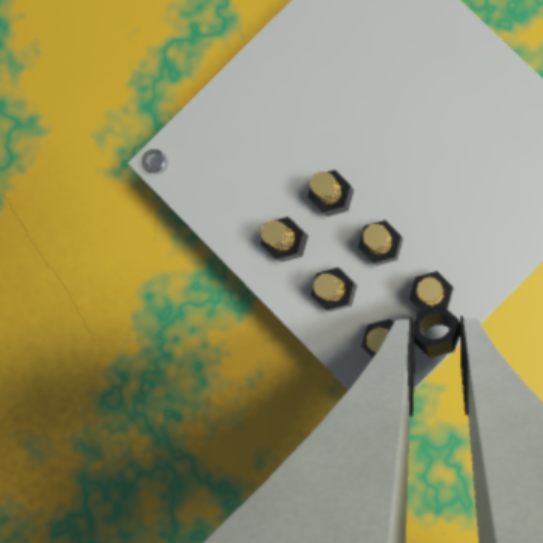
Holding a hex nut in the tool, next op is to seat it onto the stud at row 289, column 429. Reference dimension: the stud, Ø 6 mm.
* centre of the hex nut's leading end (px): [438, 337]
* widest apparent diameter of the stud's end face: 25 px
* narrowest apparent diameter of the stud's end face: 25 px
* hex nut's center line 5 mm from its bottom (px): [434, 325]

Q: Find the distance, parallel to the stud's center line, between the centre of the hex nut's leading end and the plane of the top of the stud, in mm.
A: Can't tell exactly when looking along the axis: roughly 0 to 5 mm. A look from the side would settle it.
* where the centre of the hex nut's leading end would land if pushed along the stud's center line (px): [438, 338]
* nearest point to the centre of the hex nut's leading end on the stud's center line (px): [428, 288]

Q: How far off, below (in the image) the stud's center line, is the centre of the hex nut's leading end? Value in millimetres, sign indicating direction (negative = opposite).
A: 11.1

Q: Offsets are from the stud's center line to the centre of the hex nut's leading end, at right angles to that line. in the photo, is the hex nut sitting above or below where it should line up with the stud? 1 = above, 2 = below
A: 2

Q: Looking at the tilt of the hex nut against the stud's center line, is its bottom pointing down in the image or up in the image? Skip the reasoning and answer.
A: down

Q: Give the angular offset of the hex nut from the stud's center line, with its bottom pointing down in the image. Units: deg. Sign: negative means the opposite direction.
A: 30

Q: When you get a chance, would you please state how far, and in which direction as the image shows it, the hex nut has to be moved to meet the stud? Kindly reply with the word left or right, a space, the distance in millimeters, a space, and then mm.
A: left 2.2 mm

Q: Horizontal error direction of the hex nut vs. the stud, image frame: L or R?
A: R

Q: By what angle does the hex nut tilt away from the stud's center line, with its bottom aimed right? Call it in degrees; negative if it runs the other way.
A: 6
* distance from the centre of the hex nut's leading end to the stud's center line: 11.3 mm
